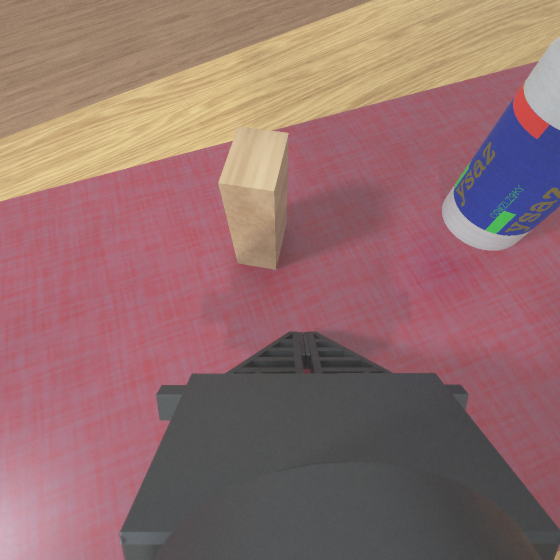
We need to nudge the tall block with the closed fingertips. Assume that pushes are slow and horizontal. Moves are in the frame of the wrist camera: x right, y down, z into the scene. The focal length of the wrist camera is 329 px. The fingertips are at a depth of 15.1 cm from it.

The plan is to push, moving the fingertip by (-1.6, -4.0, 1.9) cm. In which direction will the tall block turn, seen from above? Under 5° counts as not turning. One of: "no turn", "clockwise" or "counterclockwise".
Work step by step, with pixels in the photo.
The push goes from (302, 338) to (269, 254).
In the photo, it goes mostly up.
The center of mass is at (259, 207). Projected to the push's height, it's at (261, 232).
The push's line passes through the center of mass.
Pushing up, through the center of mass, slides it with almost no turn.
Answer: no turn
